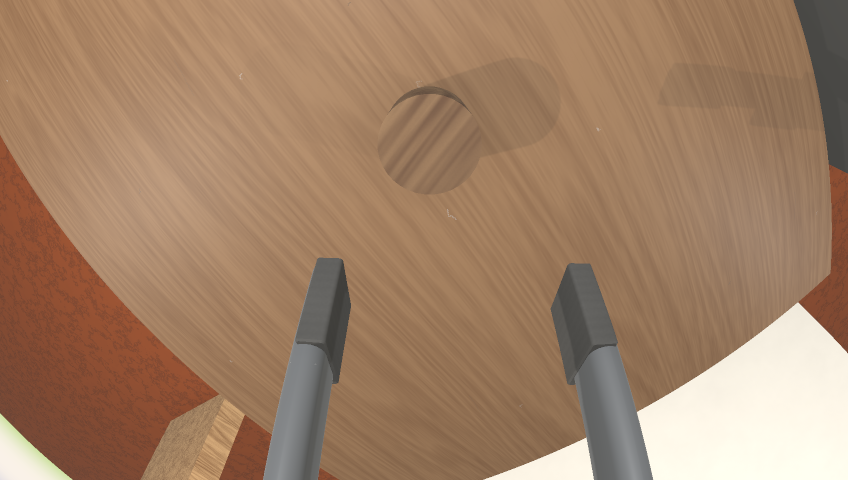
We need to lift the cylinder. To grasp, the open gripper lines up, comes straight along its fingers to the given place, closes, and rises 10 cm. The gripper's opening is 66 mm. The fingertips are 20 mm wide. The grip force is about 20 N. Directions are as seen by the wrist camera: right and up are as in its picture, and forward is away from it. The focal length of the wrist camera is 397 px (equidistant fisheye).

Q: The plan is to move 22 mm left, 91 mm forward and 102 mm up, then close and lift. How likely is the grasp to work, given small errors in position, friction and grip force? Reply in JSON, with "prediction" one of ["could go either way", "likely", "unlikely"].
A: {"prediction": "unlikely"}

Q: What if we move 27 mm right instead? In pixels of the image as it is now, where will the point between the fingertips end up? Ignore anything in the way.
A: (541, 285)

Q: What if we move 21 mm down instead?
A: (454, 354)

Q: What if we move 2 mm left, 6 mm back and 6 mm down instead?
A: (450, 307)

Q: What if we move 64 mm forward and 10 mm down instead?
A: (444, 290)

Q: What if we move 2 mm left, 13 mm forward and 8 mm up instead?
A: (445, 257)

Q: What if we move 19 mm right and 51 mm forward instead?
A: (489, 272)

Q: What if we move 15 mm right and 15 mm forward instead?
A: (493, 280)

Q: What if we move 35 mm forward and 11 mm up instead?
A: (448, 247)
